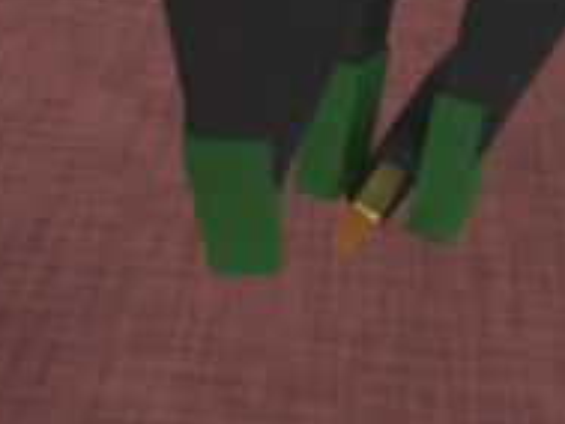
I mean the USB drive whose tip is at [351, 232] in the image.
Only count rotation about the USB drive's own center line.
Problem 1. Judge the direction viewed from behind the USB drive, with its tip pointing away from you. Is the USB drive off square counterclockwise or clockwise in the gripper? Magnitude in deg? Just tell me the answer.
Counterclockwise, 21.0°
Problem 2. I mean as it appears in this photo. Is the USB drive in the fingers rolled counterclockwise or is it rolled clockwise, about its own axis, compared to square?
Clockwise
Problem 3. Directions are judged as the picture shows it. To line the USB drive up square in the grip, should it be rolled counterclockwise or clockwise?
Counterclockwise
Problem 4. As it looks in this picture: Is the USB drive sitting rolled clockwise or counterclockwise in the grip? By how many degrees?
Clockwise, 21.0°
